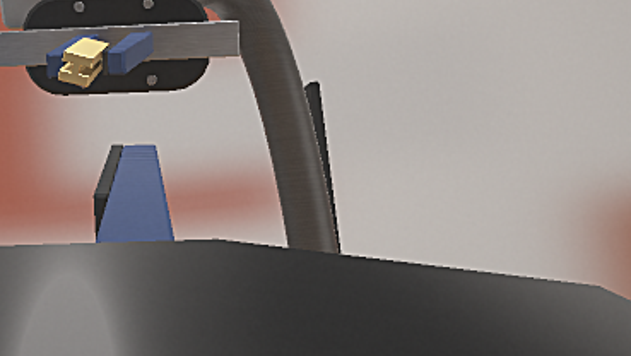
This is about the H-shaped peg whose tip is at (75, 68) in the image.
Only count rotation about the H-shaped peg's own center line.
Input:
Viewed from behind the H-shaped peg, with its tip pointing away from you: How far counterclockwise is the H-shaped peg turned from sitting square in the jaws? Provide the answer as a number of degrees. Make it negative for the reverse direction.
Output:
17

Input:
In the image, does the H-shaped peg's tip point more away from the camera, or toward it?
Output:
Toward

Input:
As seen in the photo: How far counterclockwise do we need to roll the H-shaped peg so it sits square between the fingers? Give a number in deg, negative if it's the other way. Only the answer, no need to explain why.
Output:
17
